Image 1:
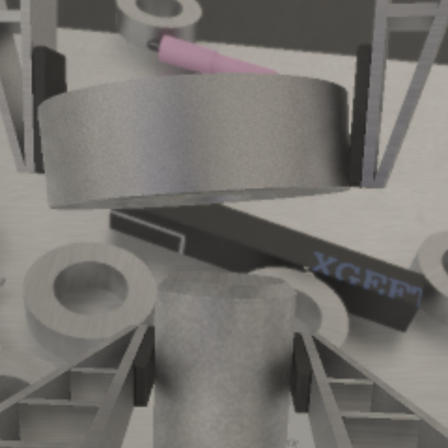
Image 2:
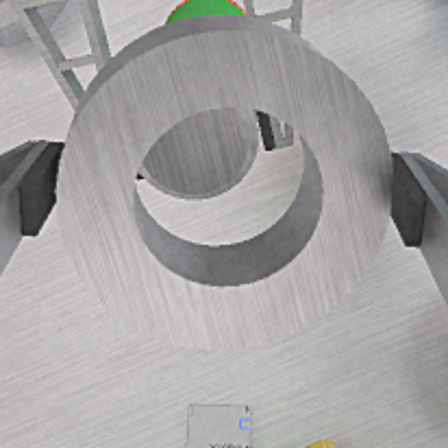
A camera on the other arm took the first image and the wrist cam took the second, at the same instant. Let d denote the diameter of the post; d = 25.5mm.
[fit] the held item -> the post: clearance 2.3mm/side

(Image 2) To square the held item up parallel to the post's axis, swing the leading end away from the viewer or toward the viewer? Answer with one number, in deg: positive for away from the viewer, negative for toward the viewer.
-1
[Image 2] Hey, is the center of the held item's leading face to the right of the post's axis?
Yes
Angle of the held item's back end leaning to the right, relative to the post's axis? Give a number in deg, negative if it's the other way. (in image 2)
6
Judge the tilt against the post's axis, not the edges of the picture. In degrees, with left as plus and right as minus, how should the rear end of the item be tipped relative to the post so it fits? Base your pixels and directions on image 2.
+6°
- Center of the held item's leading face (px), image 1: (201, 200)
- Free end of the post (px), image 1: (227, 278)
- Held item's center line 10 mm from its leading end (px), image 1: (197, 142)
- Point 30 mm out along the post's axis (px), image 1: (234, 104)
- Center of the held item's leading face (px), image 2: (219, 166)
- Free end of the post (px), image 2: (192, 141)
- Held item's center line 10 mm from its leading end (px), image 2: (225, 186)
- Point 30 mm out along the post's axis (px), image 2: (183, 199)
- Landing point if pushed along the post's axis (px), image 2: (220, 143)
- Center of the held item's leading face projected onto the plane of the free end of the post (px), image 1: (198, 275)
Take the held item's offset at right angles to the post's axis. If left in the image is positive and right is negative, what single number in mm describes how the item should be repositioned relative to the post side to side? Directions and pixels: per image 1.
-5.2 mm
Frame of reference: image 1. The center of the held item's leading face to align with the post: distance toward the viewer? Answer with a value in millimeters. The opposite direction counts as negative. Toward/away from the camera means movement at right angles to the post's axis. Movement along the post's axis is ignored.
1.7
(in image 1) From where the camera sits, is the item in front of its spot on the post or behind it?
behind
